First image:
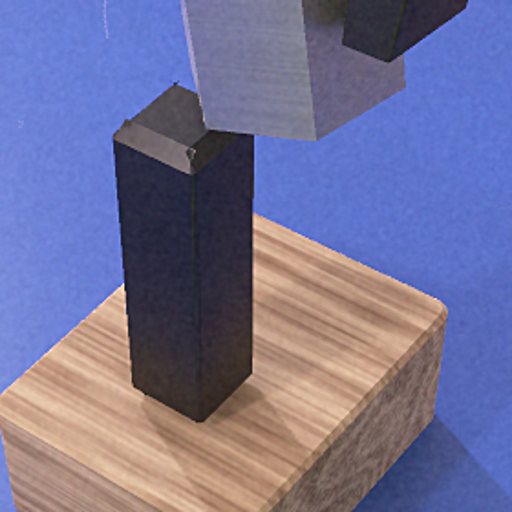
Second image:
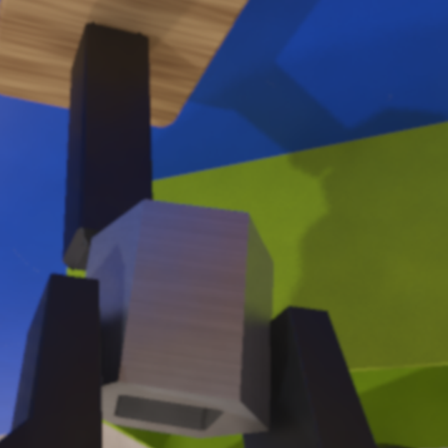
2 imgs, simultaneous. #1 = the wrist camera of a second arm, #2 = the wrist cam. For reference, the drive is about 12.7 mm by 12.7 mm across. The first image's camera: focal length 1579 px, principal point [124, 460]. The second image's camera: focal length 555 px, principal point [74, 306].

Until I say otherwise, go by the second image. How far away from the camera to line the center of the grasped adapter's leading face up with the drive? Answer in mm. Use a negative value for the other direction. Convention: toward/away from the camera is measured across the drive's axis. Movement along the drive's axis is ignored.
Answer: 7.4

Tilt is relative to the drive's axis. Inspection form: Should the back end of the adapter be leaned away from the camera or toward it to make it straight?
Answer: The back end should be leaned 2° away from the camera.

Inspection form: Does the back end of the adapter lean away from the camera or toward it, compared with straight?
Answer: The back end leans 2° toward the camera.

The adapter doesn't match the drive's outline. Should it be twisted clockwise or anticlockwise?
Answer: clockwise

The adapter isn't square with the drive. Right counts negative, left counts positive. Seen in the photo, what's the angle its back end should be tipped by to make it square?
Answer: -8°

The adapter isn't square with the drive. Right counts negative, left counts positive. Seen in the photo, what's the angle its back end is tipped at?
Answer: 8°
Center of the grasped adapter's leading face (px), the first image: [295, 79]
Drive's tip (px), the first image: [182, 115]
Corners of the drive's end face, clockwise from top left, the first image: [121, 122], [174, 77], [244, 108], [190, 154]
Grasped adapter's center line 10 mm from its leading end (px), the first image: [287, 4]
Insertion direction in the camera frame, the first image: [0.06, 0.64, 0.76]
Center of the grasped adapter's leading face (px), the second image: [182, 248]
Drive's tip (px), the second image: [106, 262]
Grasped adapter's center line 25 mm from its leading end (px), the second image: [164, 412]
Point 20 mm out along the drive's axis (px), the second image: [104, 379]
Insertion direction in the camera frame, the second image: [0.03, -0.92, 0.38]
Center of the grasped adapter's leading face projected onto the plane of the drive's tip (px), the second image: [181, 237]
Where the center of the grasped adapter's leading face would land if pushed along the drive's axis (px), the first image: [295, 92]

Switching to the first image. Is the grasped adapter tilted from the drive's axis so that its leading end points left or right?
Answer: Right

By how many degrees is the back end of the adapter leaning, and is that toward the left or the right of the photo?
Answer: 7°, toward the left.
